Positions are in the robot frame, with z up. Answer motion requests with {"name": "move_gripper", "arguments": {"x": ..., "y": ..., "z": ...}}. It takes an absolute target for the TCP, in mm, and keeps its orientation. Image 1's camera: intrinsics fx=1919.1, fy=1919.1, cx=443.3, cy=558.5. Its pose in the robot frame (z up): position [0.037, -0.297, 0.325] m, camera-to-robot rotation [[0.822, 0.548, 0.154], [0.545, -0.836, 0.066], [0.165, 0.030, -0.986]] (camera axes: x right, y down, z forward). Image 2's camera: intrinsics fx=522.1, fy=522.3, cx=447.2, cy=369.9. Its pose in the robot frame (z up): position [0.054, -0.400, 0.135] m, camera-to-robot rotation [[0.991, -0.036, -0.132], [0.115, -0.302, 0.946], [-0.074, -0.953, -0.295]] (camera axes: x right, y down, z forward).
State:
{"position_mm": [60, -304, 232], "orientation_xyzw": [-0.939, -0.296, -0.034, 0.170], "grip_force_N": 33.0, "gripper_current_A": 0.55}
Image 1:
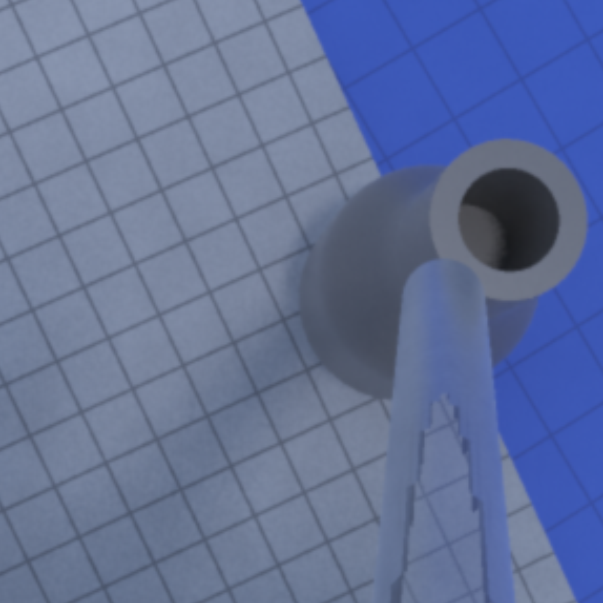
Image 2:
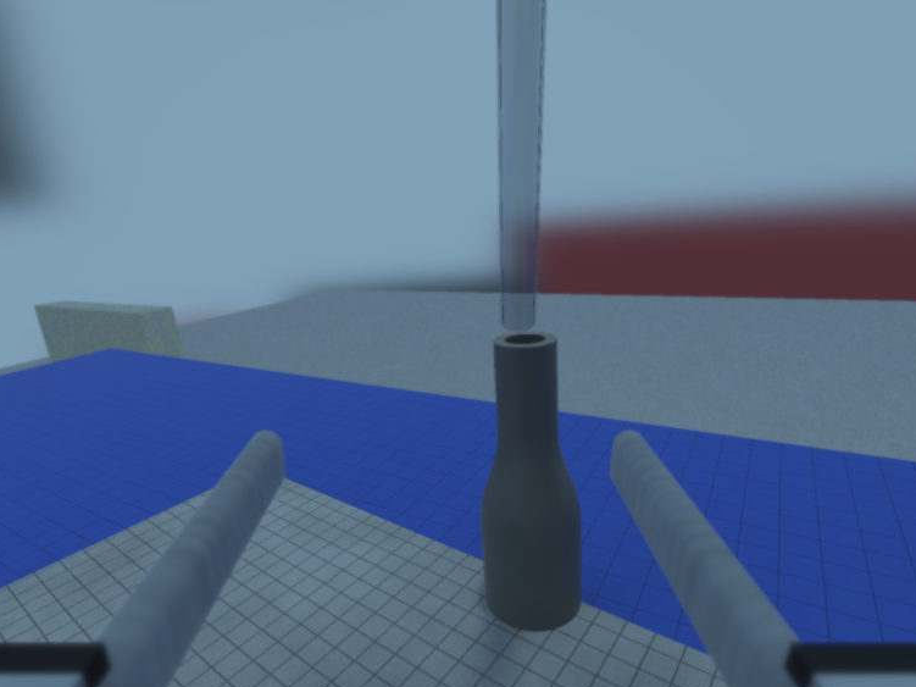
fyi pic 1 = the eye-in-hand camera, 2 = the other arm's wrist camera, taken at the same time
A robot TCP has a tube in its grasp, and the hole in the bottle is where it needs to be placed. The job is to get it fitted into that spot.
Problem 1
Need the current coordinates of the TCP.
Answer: [60, -304, 232]
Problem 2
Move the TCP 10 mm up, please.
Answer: {"name": "move_gripper", "arguments": {"x": 60, "y": -304, "z": 242}}
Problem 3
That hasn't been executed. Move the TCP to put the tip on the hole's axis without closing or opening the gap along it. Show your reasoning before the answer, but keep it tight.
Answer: Now at [60, -304, 232]
Move by [2, 14, 0]
x: 60 + 2 = 62
y: -304 + 14 = -290
z: 232 + 0 = 232
Answer: {"name": "move_gripper", "arguments": {"x": 62, "y": -290, "z": 232}}
